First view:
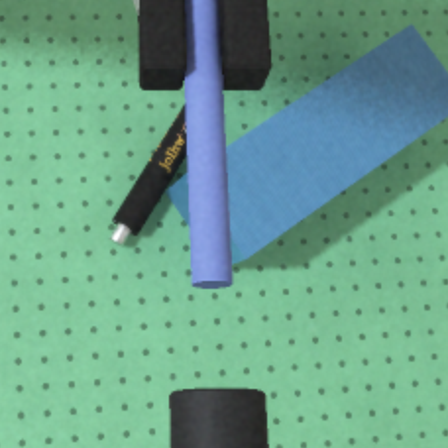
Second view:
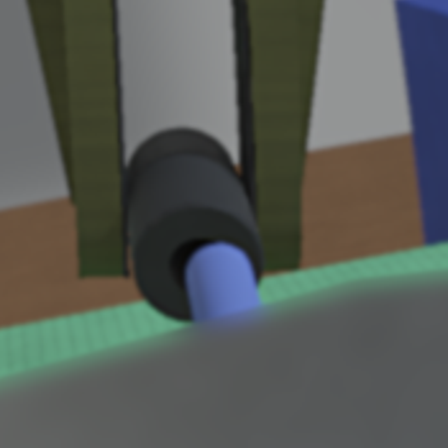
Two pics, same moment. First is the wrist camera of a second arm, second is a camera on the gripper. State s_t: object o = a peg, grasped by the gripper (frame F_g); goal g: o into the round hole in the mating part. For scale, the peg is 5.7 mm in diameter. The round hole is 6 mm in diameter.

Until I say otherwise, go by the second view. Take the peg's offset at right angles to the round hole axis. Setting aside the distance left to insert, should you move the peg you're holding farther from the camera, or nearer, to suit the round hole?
Farther
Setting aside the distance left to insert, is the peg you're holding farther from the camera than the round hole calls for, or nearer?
Nearer
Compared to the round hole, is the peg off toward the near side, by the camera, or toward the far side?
Toward the near side, 4.8 mm.
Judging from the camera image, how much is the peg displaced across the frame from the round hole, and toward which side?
1.7 mm toward the right
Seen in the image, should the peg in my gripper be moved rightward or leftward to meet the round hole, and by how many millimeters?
Leftward, 1.7 mm
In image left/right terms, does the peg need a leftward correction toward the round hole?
Yes
